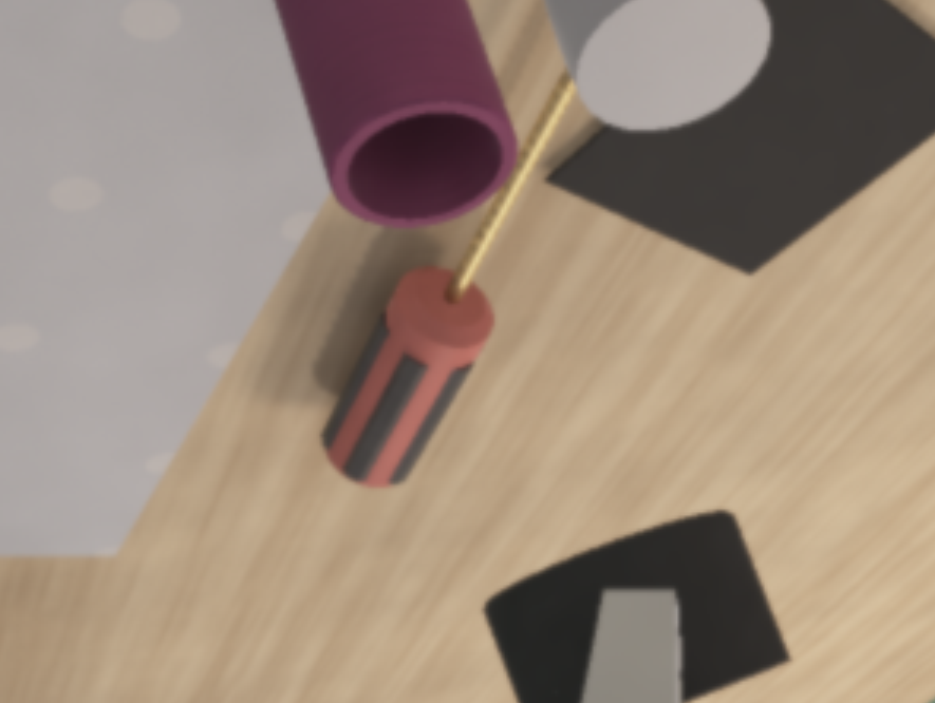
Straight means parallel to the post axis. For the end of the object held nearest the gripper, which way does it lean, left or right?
right
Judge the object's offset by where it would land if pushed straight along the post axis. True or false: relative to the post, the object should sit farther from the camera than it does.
False
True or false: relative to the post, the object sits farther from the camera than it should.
True
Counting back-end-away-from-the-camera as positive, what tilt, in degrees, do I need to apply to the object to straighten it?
-16.9 degrees
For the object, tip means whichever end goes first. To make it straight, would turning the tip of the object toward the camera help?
No
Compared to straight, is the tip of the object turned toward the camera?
Yes
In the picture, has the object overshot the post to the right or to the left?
It has overshot to the right.
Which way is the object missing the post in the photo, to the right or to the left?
It's missing it to the right.
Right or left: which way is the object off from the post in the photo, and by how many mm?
Right, 3.4 mm
